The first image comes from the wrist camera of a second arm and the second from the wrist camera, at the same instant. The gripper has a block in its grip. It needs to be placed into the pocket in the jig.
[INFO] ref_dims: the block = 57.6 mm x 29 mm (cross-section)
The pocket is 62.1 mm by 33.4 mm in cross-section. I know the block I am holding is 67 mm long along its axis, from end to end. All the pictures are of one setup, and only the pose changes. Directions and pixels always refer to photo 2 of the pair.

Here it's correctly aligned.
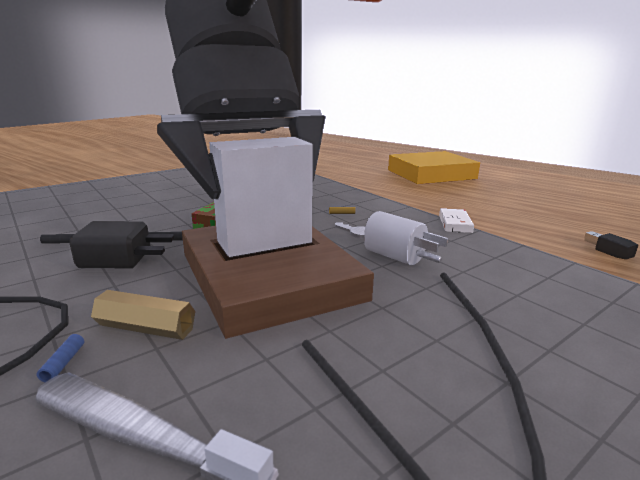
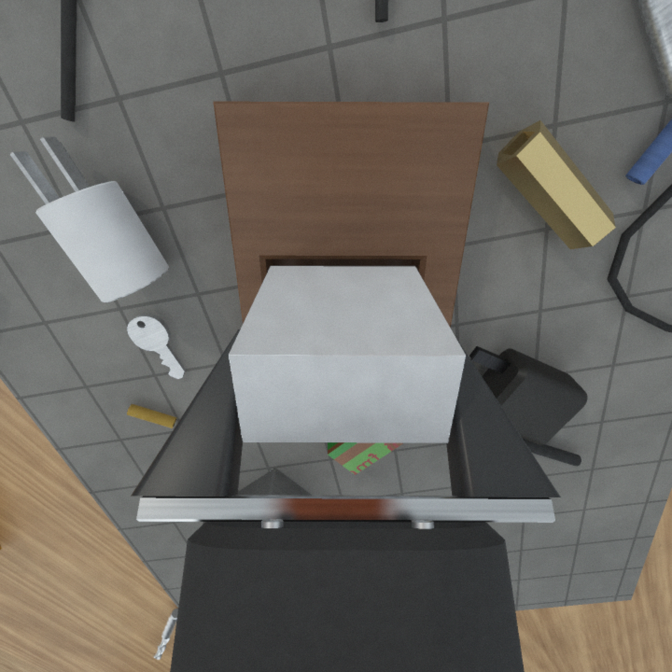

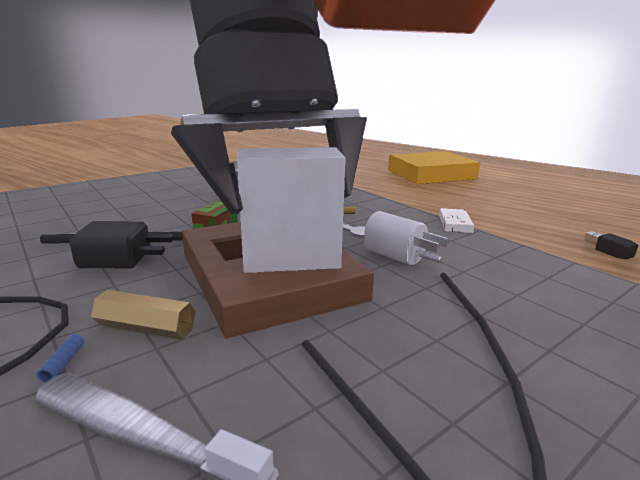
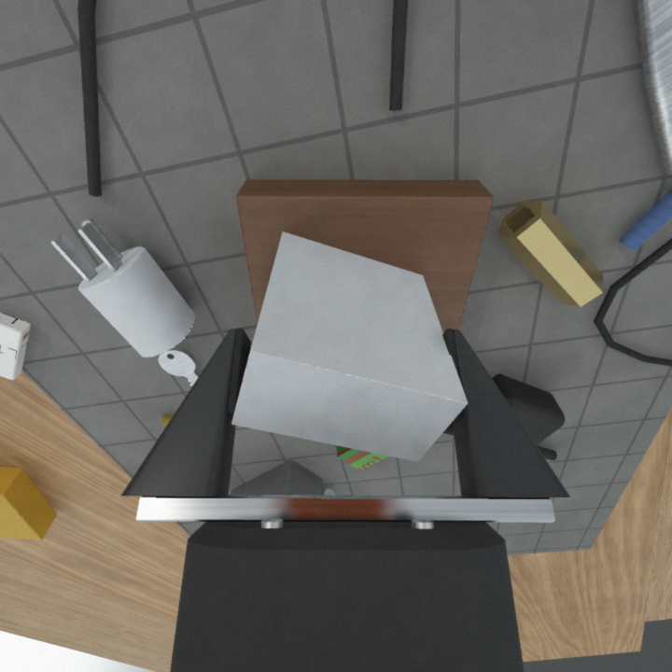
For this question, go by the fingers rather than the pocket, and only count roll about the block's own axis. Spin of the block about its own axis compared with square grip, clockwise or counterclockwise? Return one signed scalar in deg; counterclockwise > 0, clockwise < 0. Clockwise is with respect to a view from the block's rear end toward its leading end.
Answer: -18.5

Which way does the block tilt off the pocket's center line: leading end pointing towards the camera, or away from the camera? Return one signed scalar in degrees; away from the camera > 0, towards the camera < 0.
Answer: 0.0

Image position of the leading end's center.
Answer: (343, 284)

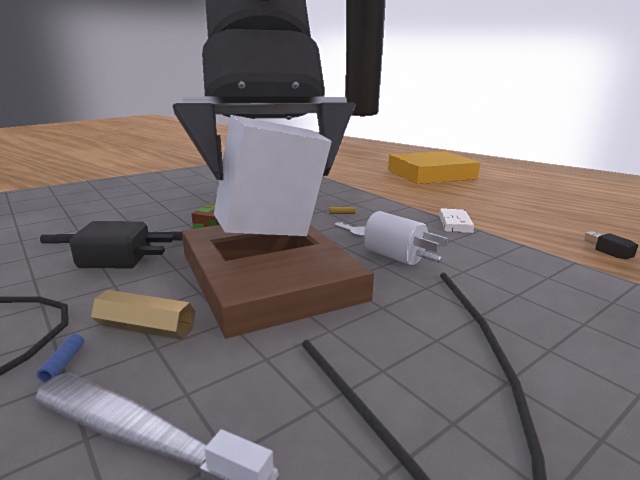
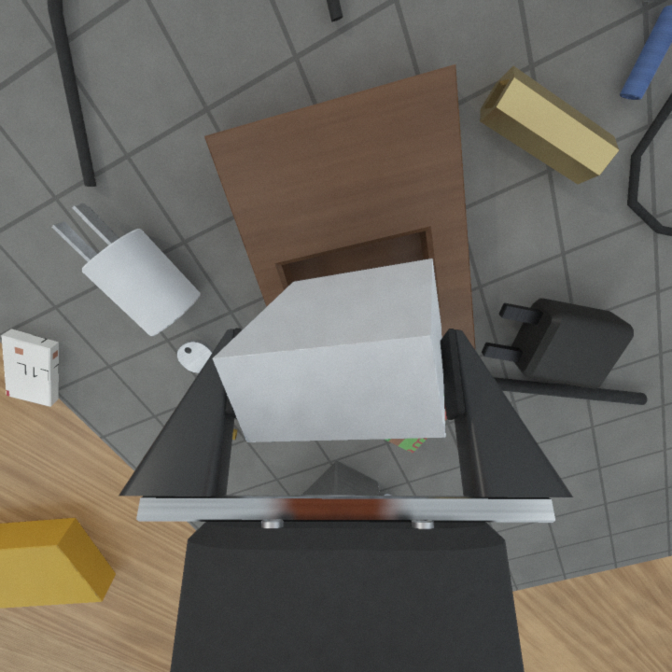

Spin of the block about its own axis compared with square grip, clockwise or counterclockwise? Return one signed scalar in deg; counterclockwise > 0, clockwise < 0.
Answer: 13.7

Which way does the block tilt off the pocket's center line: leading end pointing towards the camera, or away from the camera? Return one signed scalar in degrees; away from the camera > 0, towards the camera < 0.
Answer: 4.8

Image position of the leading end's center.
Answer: (365, 304)

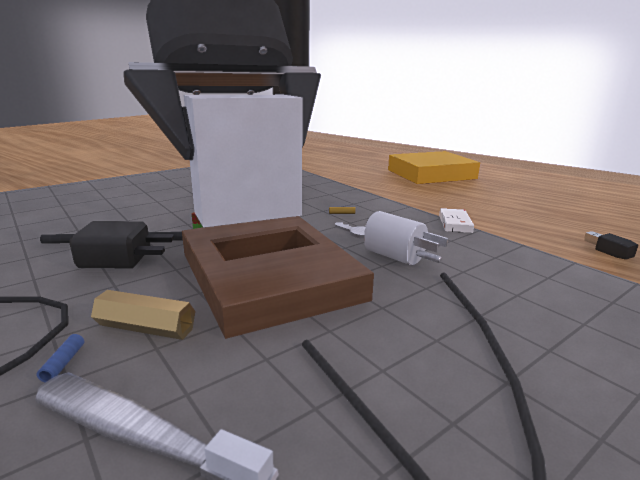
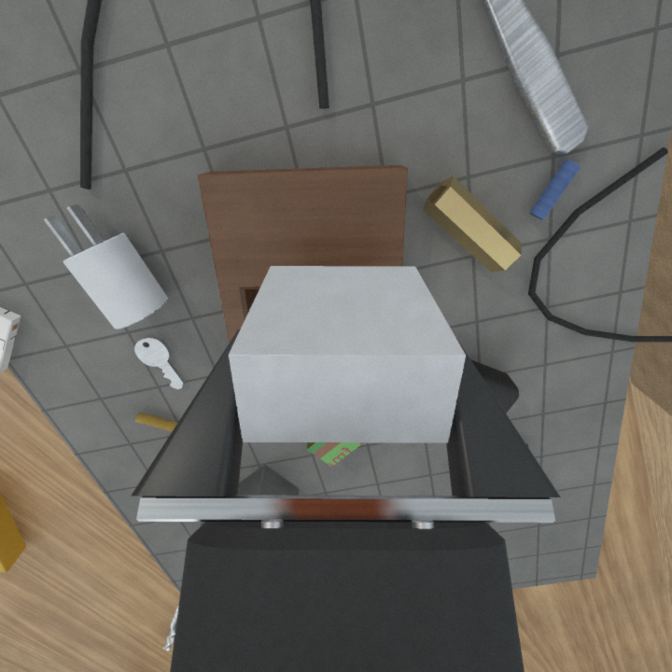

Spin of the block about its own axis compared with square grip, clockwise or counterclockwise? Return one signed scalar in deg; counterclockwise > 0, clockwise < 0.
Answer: 0.0

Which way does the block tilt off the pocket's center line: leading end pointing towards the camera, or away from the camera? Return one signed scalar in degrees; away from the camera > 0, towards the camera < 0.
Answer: -1.4

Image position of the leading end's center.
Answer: (342, 299)

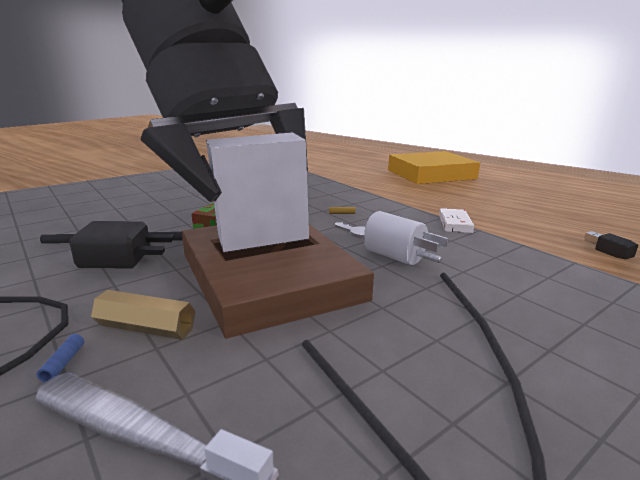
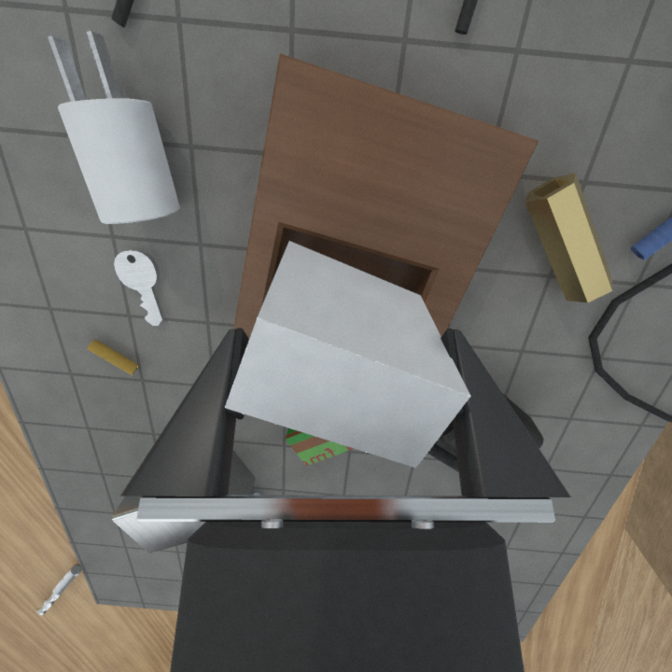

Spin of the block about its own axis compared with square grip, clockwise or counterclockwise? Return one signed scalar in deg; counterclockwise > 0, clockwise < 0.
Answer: -23.0

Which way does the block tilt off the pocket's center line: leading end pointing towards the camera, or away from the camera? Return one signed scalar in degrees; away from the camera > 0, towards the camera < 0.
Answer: -0.6

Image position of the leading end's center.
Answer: (342, 299)

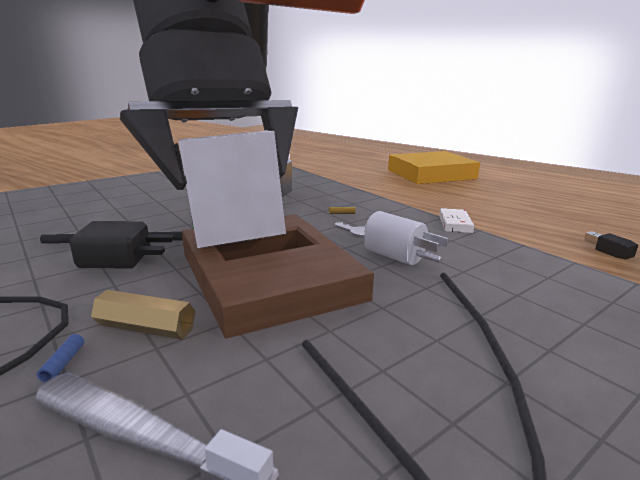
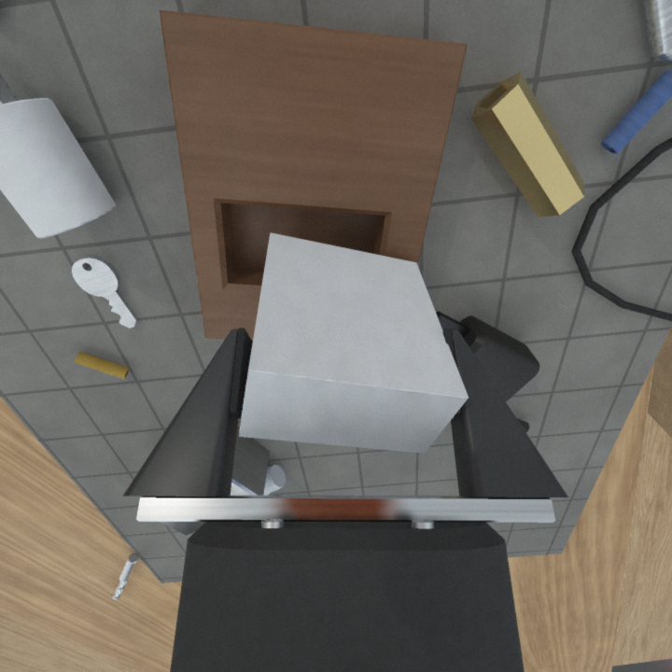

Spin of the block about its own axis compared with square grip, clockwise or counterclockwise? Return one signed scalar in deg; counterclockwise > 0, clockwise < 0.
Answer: -14.4

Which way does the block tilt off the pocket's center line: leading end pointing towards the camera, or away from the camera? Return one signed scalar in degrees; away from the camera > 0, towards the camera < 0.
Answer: -8.3

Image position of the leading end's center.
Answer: (336, 279)
